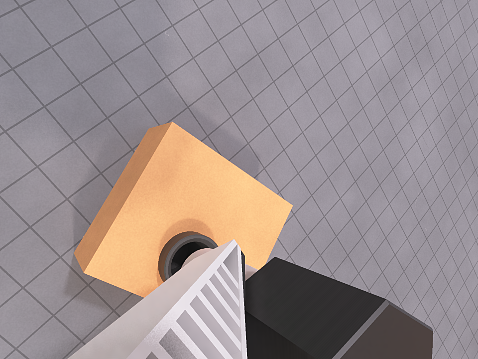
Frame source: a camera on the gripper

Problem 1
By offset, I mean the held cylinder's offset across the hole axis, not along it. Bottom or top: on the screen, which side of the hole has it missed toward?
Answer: top

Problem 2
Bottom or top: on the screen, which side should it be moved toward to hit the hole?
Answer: bottom

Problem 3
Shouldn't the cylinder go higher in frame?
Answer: No

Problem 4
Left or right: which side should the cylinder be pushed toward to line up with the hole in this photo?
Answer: right

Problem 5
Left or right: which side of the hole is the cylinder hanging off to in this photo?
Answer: left

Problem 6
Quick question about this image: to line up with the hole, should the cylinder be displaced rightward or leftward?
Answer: It should be displaced rightward.
